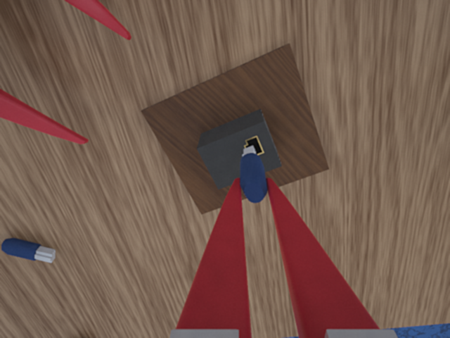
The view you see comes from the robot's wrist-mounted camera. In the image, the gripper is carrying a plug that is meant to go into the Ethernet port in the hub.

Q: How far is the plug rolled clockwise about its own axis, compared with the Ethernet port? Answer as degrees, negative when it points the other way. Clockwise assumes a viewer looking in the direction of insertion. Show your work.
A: Across its tip, its midline runs from [245, 157] to [257, 152]
Matched to the Ethernet port, that would run from [245, 157] to [257, 152]
So it's rolled about 0°
So: 0

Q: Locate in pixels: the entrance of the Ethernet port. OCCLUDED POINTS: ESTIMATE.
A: [254, 146]

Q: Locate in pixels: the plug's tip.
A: [251, 154]

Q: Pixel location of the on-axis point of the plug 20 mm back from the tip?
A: [252, 169]

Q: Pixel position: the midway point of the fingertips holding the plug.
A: [253, 180]

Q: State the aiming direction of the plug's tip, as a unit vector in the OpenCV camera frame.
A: [0.04, -0.47, 0.88]

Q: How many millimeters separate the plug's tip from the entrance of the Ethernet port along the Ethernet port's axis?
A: 12.1 mm

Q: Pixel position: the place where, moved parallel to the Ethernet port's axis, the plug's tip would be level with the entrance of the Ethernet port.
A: [250, 147]

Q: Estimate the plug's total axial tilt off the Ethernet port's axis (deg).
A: 2
